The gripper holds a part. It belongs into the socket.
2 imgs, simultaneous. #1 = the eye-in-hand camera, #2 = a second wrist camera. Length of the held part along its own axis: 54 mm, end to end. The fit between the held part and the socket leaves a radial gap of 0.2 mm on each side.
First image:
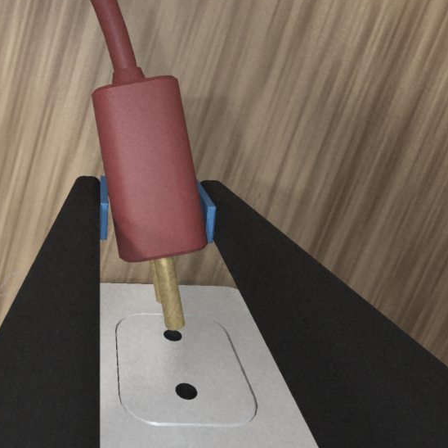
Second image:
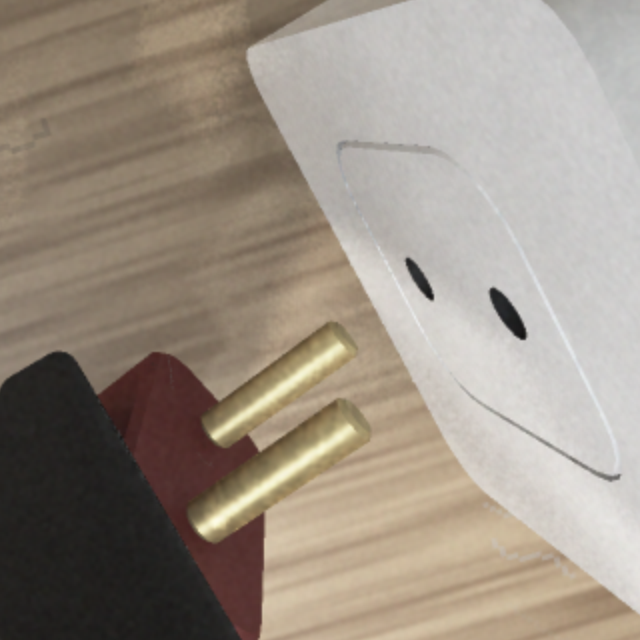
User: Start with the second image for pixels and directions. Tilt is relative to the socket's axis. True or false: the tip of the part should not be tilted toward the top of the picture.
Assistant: True
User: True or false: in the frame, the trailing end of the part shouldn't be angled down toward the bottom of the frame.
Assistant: True
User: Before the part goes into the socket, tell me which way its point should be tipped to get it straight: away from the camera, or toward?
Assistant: Away
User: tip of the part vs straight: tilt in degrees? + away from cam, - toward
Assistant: -19°
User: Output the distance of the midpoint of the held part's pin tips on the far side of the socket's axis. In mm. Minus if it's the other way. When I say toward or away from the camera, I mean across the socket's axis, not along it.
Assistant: +3.7
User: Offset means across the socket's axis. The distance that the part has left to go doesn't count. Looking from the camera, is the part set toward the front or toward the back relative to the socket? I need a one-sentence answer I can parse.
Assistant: It is set toward the back.
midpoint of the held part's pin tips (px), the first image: (169, 313)
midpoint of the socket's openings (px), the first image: (178, 360)
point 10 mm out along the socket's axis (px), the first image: (182, 323)
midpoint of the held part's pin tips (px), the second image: (352, 372)
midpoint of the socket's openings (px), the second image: (459, 294)
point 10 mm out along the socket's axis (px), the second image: (356, 353)
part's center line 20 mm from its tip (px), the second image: (184, 490)
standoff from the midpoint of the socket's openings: 10.6 mm
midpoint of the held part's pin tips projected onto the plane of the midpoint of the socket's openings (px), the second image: (457, 312)
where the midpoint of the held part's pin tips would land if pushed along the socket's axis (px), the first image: (166, 351)
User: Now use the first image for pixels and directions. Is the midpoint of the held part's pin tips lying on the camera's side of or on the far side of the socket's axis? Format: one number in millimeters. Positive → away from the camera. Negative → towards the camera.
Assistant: +2.5
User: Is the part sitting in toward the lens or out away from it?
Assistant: out
